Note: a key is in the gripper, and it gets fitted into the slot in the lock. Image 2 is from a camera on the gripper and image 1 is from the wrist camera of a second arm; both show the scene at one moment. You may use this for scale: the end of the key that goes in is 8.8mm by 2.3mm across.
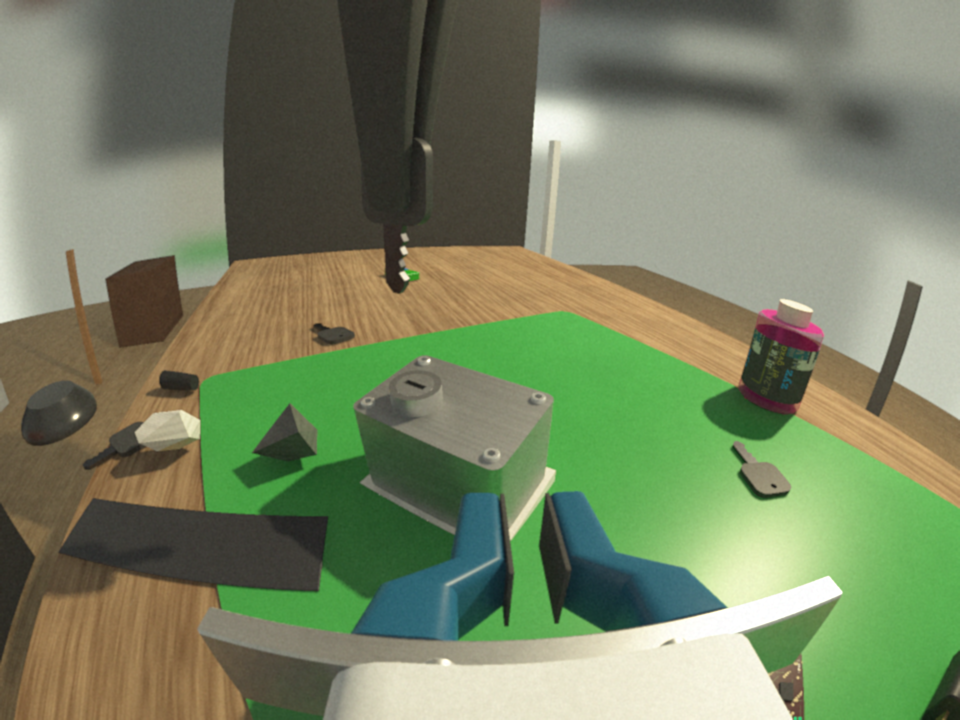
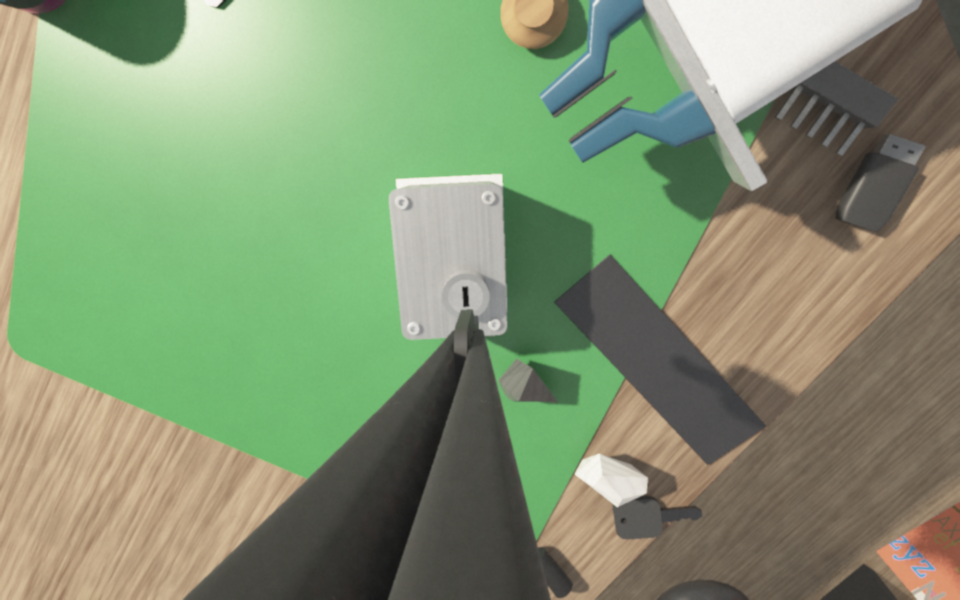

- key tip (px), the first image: x=398, y=292
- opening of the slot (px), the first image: x=415, y=384
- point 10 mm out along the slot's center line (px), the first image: x=412, y=362
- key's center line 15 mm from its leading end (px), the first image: x=396, y=247
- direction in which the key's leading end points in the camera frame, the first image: [-0.03, 0.88, 0.47]
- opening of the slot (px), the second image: x=465, y=296
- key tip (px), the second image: x=475, y=323
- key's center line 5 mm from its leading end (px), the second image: x=474, y=327
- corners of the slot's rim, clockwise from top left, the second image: x=461, y=286, x=468, y=286, x=469, y=307, x=463, y=307
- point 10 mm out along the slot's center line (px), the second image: x=465, y=303
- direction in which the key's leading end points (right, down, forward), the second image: [0.05, -0.26, 0.97]
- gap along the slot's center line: 39.0 mm
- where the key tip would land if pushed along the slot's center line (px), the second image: x=475, y=294
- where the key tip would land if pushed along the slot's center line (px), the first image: x=410, y=390
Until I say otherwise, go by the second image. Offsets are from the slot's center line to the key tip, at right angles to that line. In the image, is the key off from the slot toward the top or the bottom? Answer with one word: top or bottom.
top
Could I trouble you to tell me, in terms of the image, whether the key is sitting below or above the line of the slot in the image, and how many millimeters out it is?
Above, 1.1 mm
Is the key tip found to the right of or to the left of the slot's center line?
right
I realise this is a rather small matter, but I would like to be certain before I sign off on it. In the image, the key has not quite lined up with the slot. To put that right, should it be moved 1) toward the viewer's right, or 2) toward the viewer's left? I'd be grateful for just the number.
2
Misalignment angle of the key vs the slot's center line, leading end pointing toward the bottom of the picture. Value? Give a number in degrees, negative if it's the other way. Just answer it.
0
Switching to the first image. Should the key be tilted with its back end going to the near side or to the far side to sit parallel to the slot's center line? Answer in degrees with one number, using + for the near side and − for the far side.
+3
